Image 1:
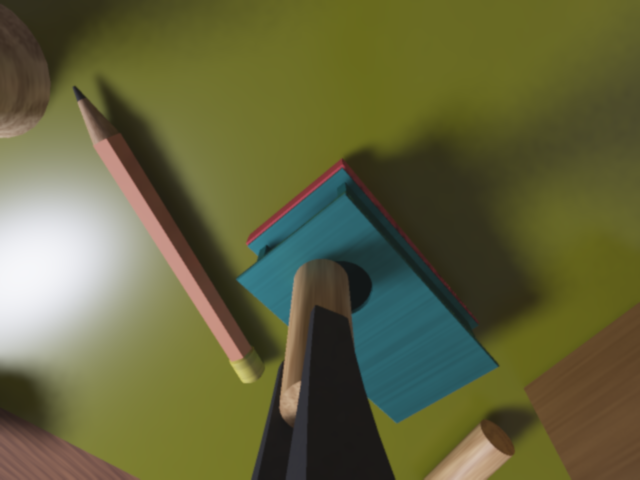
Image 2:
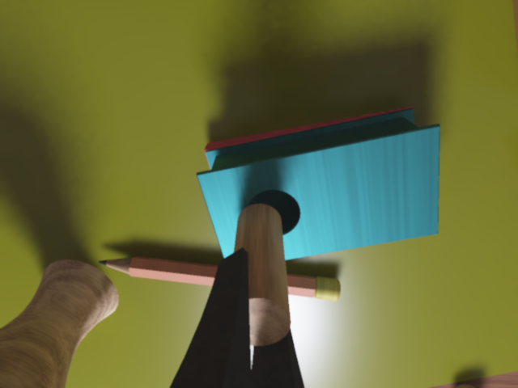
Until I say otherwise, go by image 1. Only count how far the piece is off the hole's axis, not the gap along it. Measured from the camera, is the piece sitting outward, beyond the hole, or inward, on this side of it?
Inward

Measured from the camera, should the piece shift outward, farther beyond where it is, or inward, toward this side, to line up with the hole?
Outward

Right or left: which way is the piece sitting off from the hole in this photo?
left
